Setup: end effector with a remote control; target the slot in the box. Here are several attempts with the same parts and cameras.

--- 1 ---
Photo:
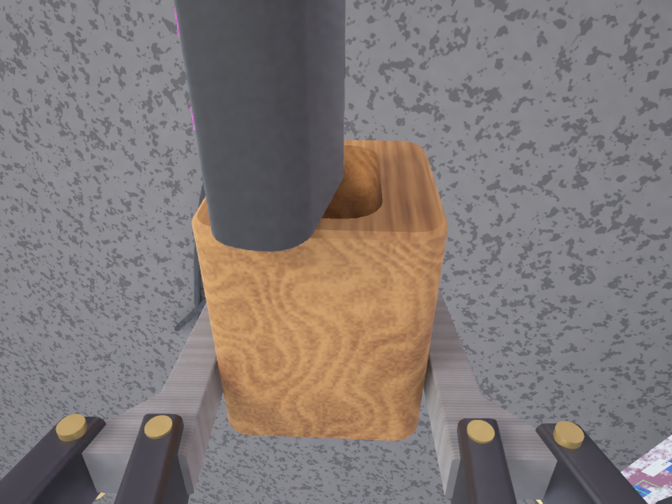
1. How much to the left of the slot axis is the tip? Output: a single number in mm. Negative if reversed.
10
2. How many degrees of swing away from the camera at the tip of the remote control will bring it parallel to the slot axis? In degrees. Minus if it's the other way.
0
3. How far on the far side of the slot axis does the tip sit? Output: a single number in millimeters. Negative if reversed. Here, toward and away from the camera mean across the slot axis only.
-14

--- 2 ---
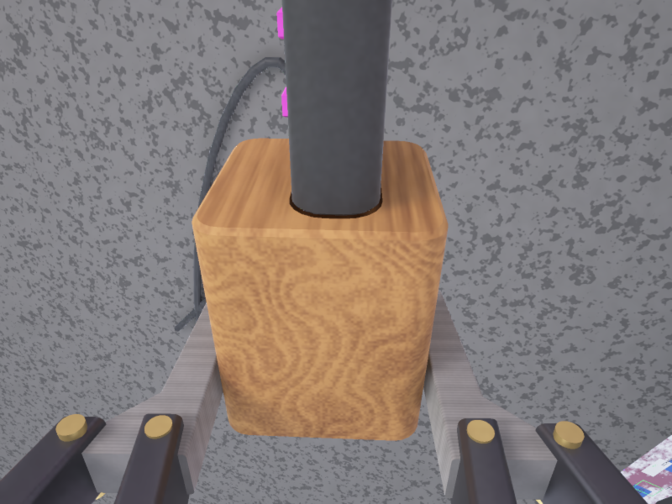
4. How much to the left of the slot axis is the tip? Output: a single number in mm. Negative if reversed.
0
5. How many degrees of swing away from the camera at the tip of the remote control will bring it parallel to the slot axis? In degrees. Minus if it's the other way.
0
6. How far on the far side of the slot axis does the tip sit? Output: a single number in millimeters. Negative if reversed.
0

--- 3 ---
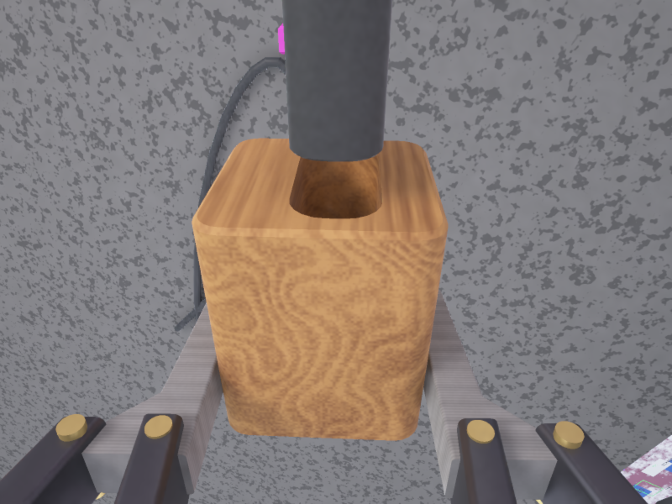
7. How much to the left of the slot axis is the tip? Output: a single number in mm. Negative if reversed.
0
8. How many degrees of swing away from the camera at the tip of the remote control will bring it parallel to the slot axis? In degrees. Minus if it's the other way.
0
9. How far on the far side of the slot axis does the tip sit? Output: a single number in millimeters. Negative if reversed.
0

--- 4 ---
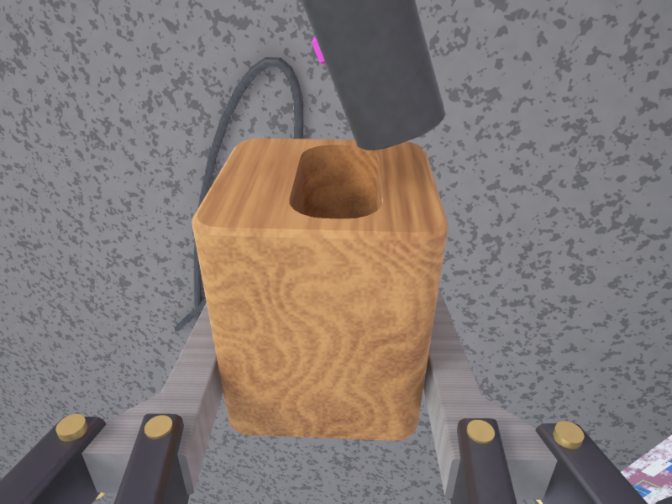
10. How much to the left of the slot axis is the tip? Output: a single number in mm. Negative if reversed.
-11
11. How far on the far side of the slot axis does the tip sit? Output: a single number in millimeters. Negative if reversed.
4

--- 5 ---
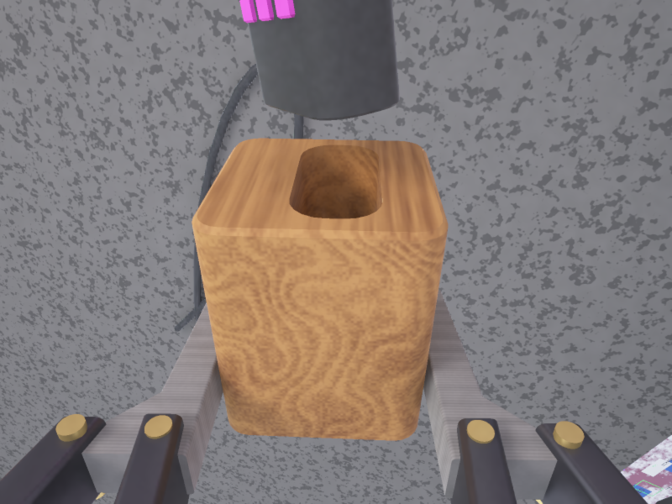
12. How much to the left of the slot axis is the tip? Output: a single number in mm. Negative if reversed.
2
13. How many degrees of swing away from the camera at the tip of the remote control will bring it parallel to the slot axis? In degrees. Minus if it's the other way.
6
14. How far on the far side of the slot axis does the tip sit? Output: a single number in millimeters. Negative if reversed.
0

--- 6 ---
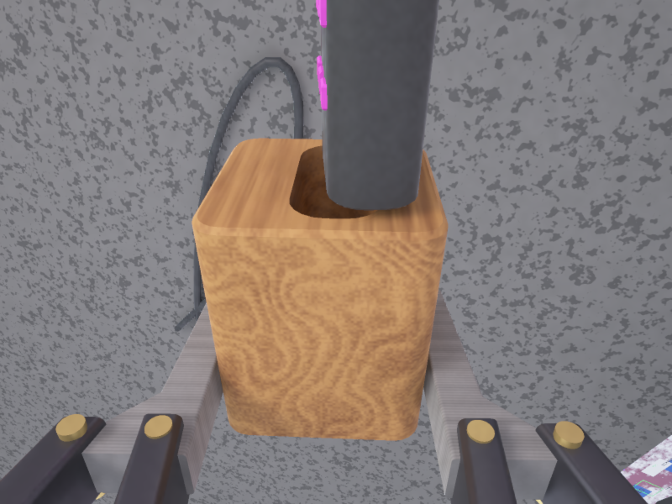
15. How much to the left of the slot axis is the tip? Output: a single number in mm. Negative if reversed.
-5
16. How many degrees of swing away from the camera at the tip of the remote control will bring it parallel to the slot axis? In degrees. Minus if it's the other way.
0
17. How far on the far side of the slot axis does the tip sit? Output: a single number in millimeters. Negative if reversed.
-2

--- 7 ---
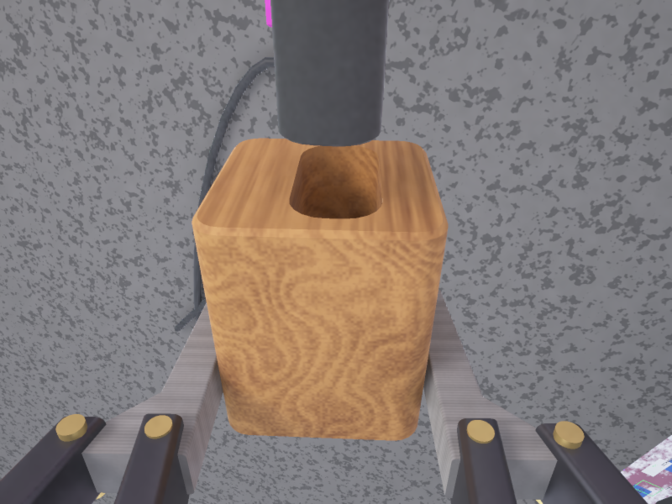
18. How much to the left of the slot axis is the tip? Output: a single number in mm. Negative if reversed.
0
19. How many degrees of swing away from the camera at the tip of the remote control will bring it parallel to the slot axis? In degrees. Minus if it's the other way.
0
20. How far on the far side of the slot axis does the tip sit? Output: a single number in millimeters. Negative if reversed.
-5

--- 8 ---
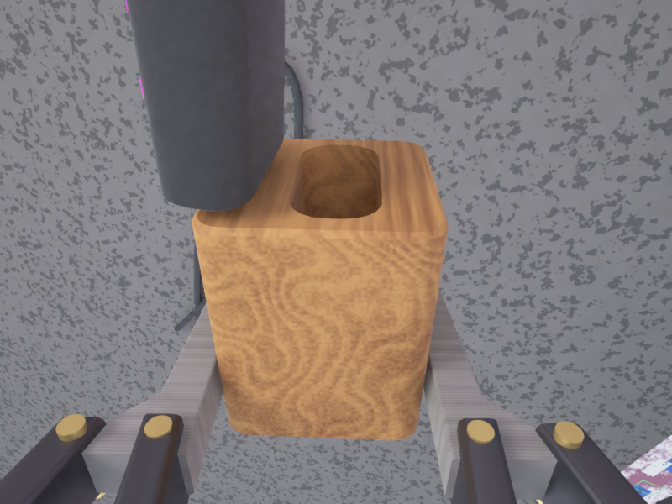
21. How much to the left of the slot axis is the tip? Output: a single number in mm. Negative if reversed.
21
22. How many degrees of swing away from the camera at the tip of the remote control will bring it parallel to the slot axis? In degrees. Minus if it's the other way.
-7
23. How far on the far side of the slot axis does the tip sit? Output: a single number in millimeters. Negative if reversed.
-1
